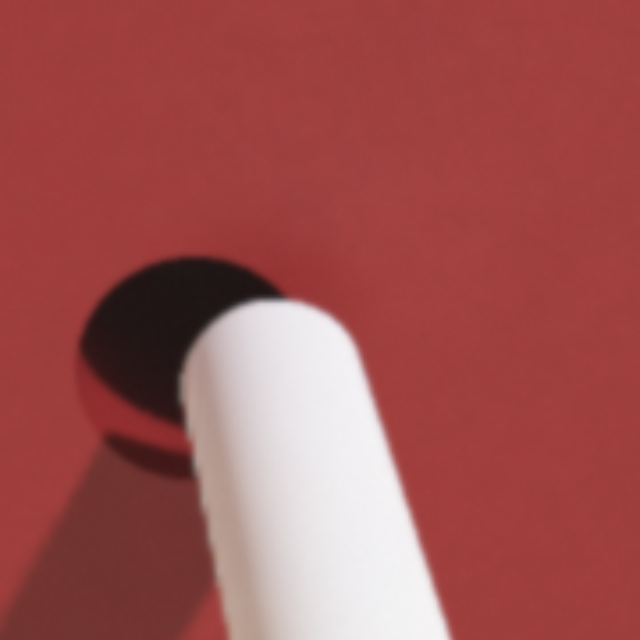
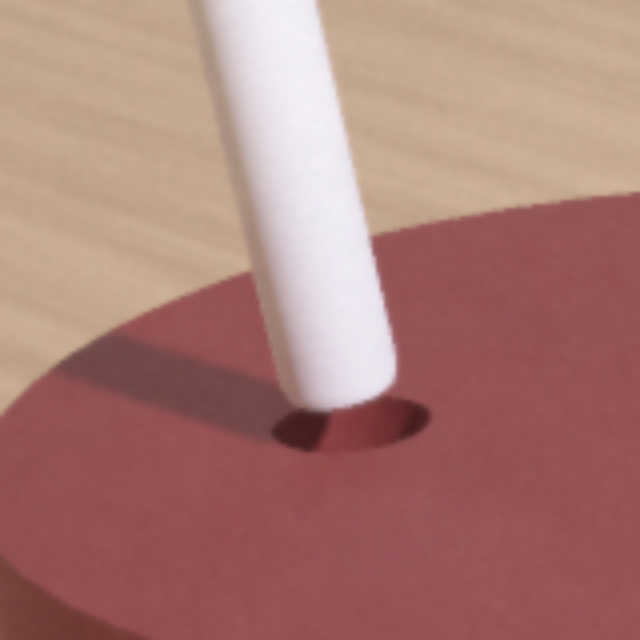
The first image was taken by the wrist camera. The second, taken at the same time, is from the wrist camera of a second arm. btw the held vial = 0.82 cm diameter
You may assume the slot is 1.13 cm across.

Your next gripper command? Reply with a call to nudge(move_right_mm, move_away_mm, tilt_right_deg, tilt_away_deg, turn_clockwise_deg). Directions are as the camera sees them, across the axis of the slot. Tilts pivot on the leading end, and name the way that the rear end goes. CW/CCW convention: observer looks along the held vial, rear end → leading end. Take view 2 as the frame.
nudge(0.4, 3.6, 6, 2, 0)

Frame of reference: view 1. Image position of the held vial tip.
(269, 375)

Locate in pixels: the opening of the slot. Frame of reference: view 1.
(194, 369)

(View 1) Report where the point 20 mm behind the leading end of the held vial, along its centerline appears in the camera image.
(322, 579)

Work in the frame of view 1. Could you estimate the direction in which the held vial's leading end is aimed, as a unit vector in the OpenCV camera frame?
[-0.08, -0.46, 0.88]

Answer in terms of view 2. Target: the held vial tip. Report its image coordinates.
(341, 387)

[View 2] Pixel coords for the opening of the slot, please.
(351, 424)

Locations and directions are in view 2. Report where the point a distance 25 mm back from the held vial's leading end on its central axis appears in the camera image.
(258, 36)

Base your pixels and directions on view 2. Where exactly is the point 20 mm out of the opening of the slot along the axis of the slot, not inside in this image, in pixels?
(319, 145)

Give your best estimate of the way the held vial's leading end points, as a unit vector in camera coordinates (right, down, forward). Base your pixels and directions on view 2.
[0.19, 0.85, 0.50]

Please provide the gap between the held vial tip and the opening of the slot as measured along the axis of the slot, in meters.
0.004 m

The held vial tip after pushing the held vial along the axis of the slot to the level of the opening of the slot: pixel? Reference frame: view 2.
(348, 442)

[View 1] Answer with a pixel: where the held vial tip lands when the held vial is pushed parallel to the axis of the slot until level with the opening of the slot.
(266, 347)

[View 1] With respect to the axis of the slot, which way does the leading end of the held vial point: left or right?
left

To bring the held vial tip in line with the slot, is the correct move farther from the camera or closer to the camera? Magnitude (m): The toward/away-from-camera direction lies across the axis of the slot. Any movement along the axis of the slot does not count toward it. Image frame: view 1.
farther, 0.001 m
